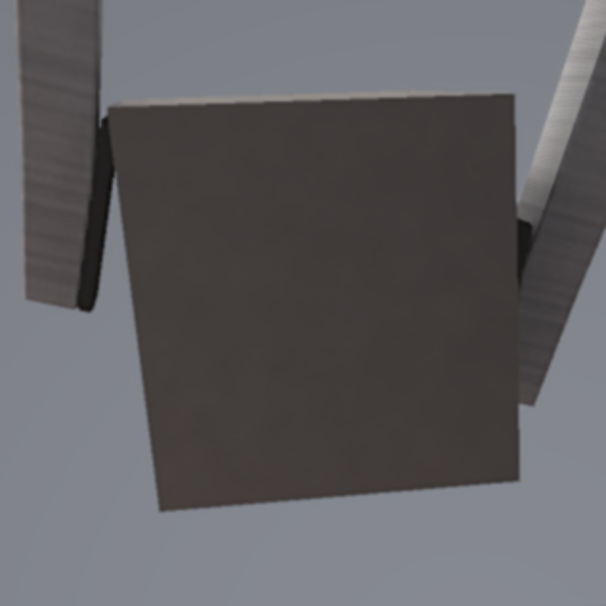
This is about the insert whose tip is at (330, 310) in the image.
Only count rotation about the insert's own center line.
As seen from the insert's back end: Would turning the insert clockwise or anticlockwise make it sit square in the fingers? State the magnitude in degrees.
16° anticlockwise
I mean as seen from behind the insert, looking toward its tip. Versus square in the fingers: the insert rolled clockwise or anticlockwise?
Clockwise
